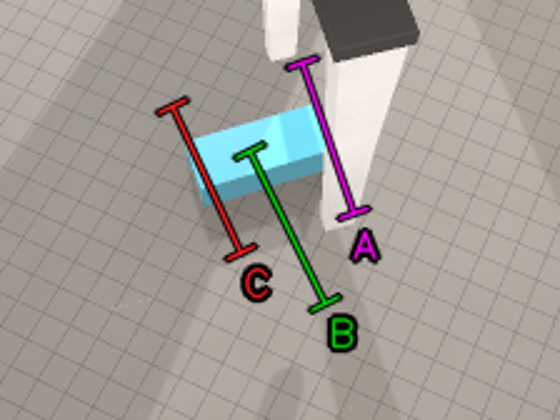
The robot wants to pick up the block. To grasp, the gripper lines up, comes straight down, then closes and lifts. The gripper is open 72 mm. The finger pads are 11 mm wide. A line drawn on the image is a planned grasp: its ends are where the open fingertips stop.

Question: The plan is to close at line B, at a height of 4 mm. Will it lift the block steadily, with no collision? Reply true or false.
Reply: false
